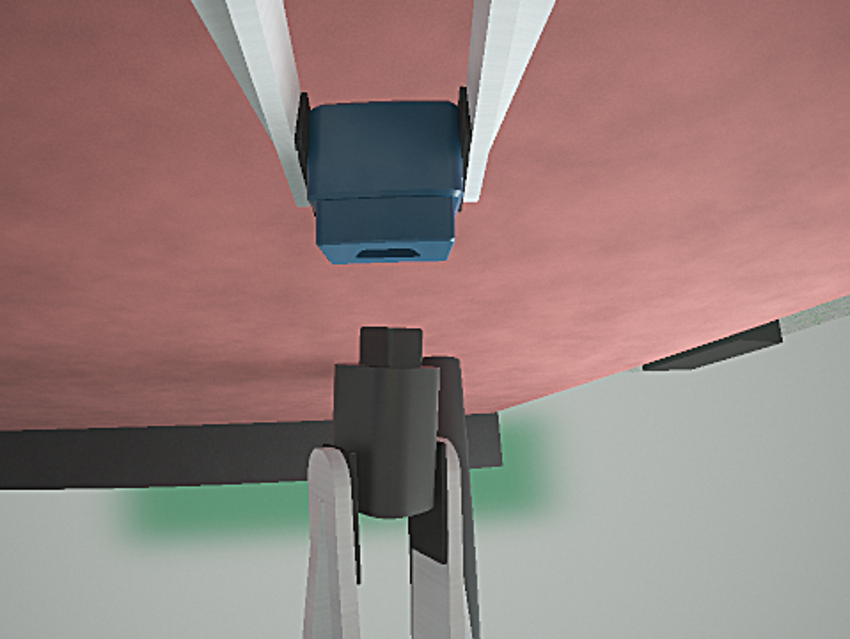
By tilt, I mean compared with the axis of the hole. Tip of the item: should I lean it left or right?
Left.
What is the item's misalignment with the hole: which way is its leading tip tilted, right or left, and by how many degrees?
Right, 4 degrees
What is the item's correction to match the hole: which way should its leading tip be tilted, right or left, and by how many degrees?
Left, 4 degrees
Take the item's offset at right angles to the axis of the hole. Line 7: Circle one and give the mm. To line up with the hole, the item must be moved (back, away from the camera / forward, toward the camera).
Back, away from the camera, 2 mm
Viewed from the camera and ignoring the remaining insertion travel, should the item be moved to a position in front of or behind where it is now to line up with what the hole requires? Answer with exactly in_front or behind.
behind
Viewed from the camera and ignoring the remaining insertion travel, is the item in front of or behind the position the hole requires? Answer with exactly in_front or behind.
in_front
